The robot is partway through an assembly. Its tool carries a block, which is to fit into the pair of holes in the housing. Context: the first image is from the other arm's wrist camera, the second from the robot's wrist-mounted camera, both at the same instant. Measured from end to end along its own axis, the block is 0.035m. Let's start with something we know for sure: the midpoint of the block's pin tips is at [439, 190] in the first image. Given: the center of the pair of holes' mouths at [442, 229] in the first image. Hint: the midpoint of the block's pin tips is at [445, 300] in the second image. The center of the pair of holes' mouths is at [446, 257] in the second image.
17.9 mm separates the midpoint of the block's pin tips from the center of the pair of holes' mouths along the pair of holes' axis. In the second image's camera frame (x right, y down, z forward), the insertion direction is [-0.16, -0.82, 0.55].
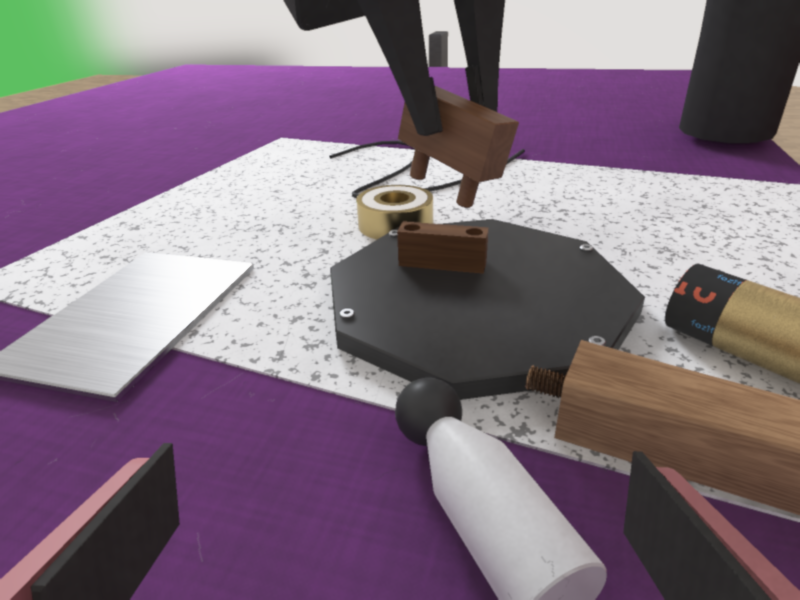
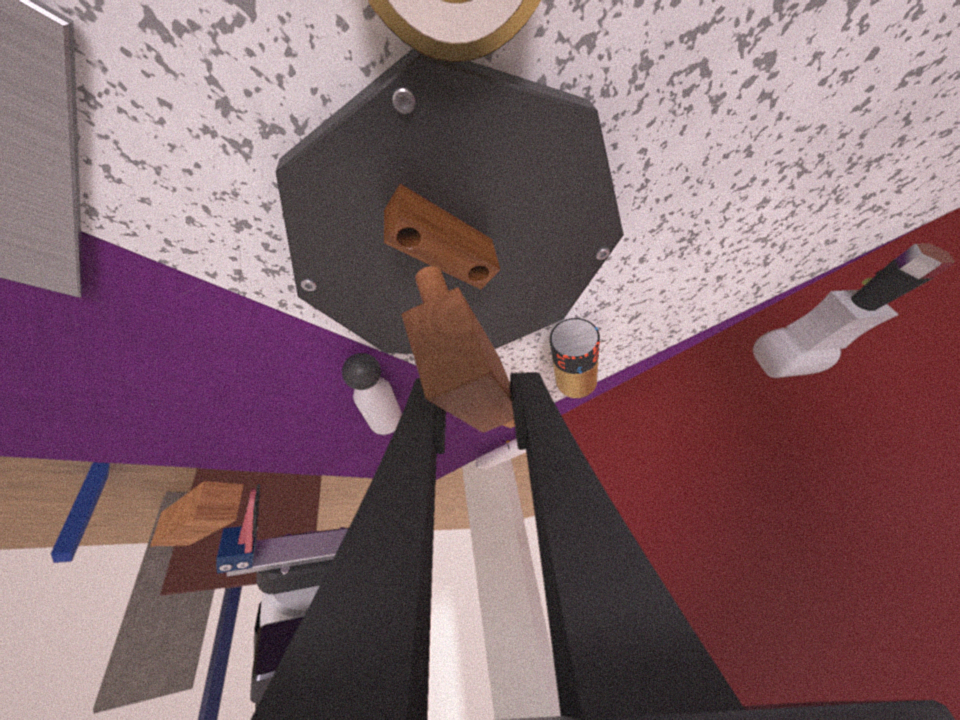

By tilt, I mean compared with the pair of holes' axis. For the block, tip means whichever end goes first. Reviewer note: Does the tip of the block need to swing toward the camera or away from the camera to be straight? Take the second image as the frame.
The tip needs to swing 8° away from the camera.
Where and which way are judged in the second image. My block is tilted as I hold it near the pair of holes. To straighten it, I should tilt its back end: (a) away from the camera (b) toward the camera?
b
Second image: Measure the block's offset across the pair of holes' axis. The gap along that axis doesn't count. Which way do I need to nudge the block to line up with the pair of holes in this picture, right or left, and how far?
Right, 2.1 mm
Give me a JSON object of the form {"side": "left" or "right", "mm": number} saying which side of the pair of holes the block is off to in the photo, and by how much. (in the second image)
{"side": "left", "mm": 2.1}
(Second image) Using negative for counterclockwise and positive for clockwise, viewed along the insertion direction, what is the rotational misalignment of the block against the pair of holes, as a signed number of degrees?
+33°
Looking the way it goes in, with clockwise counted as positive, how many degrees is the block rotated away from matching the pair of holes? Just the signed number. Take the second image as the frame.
+33
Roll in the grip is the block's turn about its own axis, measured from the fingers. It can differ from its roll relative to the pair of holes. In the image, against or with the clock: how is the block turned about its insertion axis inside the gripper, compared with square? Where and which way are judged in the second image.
against the clock
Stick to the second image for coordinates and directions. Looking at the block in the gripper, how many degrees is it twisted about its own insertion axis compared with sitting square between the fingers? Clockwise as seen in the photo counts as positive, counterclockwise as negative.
-15°
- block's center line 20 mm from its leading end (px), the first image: [451, 142]
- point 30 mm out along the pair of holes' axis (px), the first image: [443, 160]
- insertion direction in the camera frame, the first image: [0.03, 0.85, 0.53]
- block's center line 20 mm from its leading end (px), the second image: [467, 358]
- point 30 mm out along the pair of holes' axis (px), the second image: [457, 329]
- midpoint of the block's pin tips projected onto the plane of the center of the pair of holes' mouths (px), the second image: [440, 259]
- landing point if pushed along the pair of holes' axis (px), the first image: [439, 231]
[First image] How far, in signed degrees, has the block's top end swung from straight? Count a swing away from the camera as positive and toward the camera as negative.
-2°
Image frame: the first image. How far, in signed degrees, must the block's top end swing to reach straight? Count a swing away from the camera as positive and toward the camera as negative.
+2°
